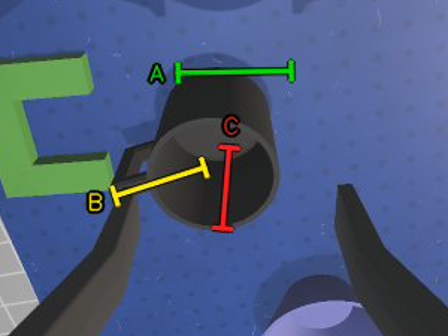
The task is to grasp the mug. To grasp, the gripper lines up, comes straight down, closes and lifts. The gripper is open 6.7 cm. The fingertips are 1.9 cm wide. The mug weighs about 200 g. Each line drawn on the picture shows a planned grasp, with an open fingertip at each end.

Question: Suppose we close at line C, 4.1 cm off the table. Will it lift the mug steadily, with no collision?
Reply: Yes
